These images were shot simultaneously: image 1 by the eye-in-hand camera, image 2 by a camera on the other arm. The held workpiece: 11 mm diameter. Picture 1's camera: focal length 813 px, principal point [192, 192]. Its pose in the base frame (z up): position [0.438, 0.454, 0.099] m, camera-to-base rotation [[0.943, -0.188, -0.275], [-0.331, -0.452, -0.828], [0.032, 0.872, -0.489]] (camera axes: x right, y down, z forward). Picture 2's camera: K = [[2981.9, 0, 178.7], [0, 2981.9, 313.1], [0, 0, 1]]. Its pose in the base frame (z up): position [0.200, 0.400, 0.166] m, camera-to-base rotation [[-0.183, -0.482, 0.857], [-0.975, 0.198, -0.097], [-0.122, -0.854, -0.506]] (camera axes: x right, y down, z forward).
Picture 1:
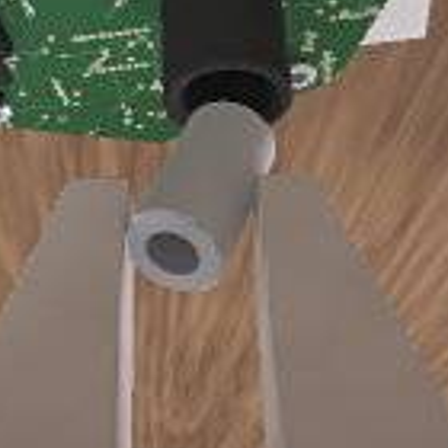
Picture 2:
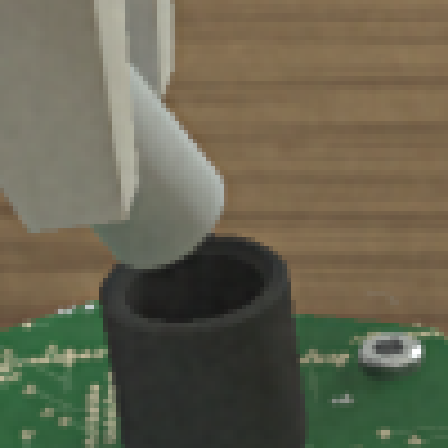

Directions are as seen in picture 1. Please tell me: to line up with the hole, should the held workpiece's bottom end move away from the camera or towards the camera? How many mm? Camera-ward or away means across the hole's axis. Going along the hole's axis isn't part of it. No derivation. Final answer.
1.5 mm away
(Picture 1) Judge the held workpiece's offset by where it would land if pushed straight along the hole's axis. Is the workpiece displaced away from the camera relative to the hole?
No
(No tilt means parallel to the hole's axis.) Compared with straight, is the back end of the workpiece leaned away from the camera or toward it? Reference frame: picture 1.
Toward the camera
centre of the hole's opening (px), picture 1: [227, 103]
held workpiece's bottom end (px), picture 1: [230, 141]
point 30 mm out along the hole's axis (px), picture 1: [242, 336]
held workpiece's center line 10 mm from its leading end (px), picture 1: [203, 193]
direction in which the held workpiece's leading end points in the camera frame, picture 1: [0.33, -0.62, 0.71]
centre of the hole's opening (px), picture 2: [193, 279]
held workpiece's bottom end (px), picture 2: [165, 214]
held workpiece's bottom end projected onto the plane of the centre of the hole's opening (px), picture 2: [175, 280]
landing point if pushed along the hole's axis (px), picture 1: [227, 96]
